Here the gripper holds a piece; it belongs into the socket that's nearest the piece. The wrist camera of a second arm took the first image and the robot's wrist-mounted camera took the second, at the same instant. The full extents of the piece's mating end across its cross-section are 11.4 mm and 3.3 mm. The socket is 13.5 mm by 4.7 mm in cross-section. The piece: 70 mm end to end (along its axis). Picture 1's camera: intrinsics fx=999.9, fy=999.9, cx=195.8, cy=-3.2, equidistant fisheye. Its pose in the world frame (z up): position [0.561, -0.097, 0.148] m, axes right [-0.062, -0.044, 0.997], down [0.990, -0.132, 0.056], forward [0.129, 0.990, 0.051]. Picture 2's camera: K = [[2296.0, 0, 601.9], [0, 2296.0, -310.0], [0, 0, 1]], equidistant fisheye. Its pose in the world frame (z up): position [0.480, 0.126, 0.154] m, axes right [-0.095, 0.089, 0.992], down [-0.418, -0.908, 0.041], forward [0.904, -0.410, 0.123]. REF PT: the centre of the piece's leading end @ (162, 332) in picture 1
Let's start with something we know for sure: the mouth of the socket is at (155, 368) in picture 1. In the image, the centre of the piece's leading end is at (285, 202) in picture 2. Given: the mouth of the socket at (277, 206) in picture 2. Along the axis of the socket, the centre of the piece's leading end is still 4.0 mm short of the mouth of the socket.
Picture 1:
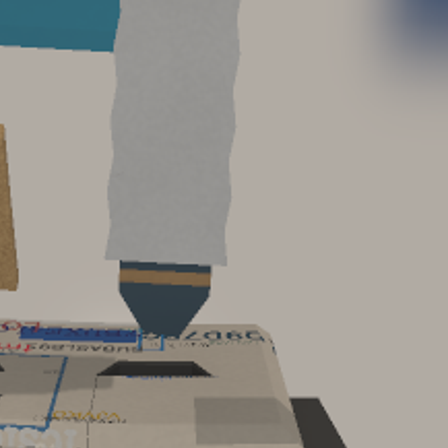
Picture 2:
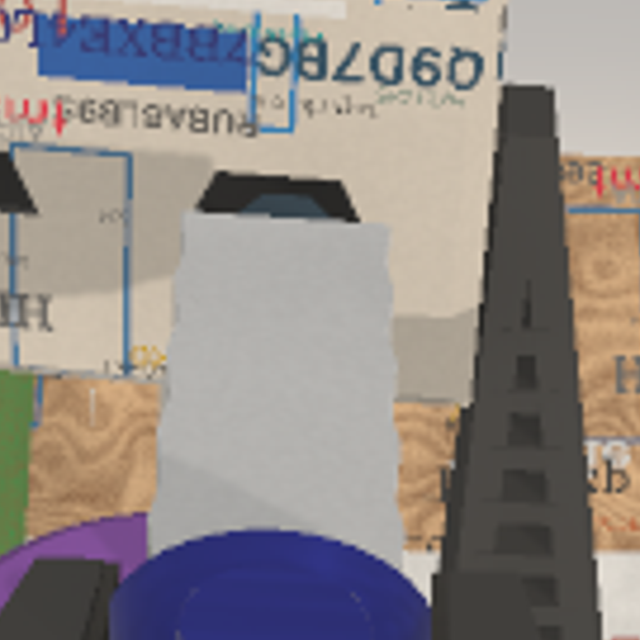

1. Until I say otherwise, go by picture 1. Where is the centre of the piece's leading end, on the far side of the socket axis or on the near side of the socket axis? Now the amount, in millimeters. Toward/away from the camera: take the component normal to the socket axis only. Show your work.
Picture 1: leading end at (162, 332), socket at (155, 368)
Picture 2: leading end at (285, 202), socket at (277, 206)
Let g be the gap along the axis, d the offset away from picture 1's camera, and s the offset to the right in picture 1
s ≈ 0.8 mm
In picture 1 it looks 4.7 mm out along the axis: 0.93 g + 0.37 d = 4.7
In picture 2 it looks -0.4 mm out along the axis: 0.5 g - 0.86 d - 0.06 s = -0.4
Solving: g = 4.0 mm, d = 2.7 mm
Answer: 2.7 mm to the far side

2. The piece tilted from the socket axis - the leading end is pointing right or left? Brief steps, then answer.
Leading end at (162, 332)
30 mm back along its center line: (174, 102)
If it were straight, that would be at (164, 101)
The difference has a component of 9.2 px right
At about 8.13 px/mm, that's 9.2 / 8.13 = 1.1 mm
Its tail end leans asin(1.1 / 30) = 2° that way, so its leading end points left
Answer: Left

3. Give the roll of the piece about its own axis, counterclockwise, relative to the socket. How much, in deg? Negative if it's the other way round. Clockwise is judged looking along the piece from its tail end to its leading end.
-1

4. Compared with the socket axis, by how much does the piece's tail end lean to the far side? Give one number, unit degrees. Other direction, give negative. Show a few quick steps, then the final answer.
If it were straight, the piece would be seen about 71° from end-on
It's seen about 69° from end-on
Its tail end leans 71 - 69 = 2° to the near side, so its leading end points to the far side
Answer: -2
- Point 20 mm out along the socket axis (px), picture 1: (157, 217)
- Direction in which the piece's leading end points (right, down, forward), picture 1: [-0.05, 1.00, 0.02]
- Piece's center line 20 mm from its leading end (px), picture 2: (280, 353)
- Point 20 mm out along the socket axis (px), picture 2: (260, 347)
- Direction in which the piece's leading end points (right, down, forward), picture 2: [-0.10, -0.32, 0.94]
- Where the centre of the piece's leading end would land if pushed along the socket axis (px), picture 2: (288, 176)
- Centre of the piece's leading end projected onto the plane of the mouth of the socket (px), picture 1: (162, 361)
